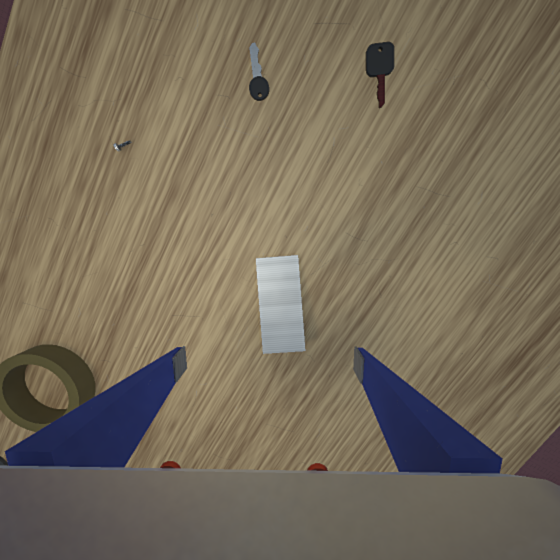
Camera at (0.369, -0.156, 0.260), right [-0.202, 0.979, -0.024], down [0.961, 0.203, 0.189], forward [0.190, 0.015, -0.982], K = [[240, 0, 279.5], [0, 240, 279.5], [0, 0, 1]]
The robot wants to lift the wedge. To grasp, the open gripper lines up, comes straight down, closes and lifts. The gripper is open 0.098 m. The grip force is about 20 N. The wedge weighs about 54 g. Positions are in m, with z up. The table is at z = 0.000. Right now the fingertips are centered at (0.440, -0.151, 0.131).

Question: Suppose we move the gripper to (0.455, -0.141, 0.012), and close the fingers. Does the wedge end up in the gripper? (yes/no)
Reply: yes
